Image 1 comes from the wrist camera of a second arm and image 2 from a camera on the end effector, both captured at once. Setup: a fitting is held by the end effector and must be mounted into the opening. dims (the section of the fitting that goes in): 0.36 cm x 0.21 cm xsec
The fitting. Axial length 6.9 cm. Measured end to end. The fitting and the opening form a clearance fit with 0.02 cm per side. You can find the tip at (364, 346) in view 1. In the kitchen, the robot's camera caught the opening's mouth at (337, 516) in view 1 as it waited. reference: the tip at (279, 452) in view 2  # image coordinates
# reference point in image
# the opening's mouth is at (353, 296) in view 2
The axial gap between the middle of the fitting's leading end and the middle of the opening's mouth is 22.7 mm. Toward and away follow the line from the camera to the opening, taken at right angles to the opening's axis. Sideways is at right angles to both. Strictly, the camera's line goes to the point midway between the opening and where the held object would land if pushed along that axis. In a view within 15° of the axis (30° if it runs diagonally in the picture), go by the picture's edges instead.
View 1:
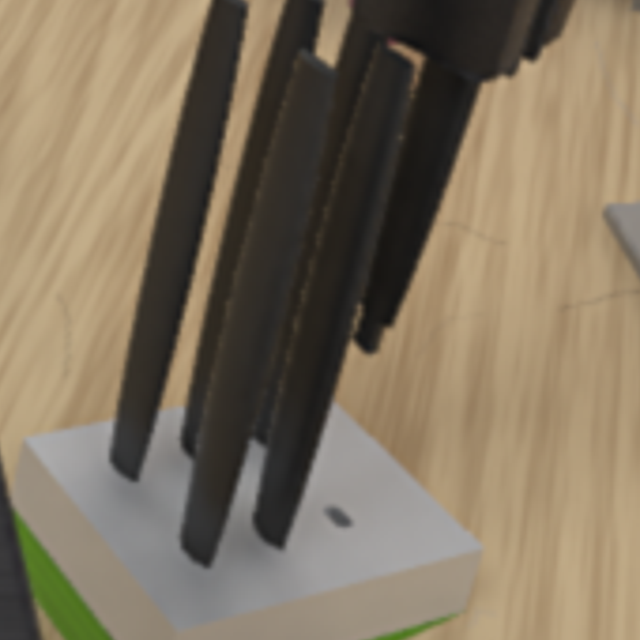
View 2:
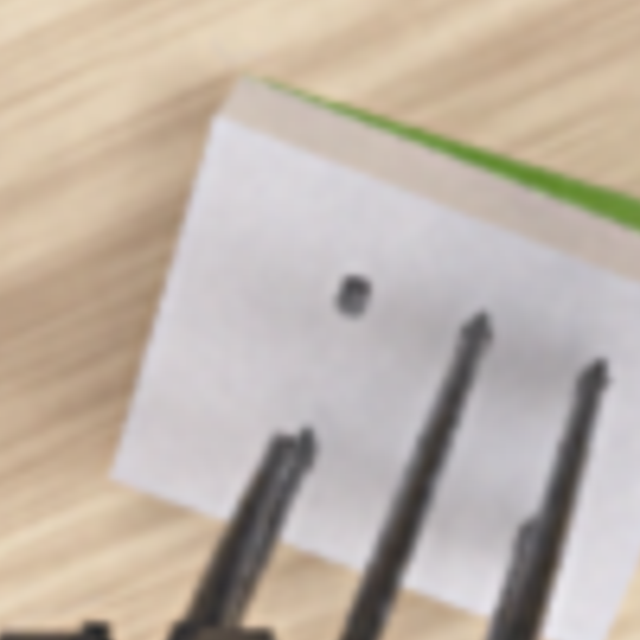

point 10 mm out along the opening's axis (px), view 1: (356, 450)
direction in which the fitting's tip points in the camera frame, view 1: [-0.19, 0.87, 0.45]
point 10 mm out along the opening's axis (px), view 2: (328, 346)
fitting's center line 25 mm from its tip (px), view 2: (214, 600)
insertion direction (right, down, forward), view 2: [0.03, -0.54, 0.84]
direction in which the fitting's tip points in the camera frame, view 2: [-0.02, -0.50, 0.86]
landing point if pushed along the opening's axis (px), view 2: (339, 330)
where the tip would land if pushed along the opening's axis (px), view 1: (322, 498)
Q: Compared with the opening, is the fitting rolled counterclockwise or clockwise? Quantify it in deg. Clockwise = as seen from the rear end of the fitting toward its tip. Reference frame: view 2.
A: Hard to tell from this view: somewhere between 13.0 degrees clockwise and 25.0 degrees counterclockwise. I'd look again from closer, or from another side.
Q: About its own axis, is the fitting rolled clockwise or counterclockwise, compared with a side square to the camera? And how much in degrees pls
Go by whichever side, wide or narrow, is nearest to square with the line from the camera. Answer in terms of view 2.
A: Hard to tell from this view: probably between 2.0 degrees counterclockwise and 42.0 degrees counterclockwise. A closer look or another angle would help.
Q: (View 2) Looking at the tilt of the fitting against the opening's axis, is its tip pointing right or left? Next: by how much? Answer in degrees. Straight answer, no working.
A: left, 1.0 degrees
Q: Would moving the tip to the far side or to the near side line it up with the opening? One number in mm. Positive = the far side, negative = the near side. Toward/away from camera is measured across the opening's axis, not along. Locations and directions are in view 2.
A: -4
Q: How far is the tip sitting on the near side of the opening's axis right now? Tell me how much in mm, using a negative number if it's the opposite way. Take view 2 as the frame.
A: -4
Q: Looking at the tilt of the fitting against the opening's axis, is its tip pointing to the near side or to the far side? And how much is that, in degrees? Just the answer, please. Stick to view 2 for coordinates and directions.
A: far side, 3.8 degrees
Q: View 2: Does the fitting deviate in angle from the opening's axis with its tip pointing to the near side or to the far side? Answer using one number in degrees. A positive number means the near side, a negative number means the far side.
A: -3.8
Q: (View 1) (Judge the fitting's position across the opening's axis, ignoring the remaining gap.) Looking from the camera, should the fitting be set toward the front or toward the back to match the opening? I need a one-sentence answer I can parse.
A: It should be set toward the front.
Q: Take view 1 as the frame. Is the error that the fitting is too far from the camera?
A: Yes
